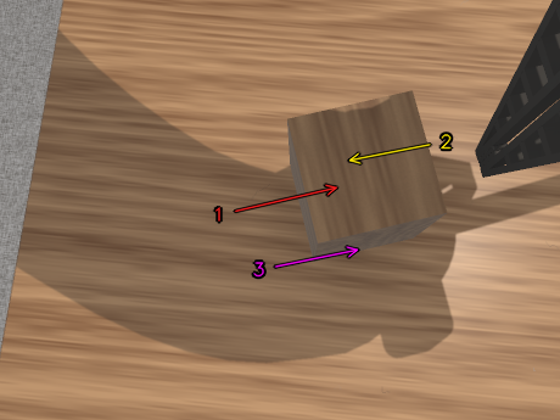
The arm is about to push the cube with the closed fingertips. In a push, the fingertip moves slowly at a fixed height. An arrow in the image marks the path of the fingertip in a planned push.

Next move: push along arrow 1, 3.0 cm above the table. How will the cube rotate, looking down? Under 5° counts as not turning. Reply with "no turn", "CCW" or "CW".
no turn
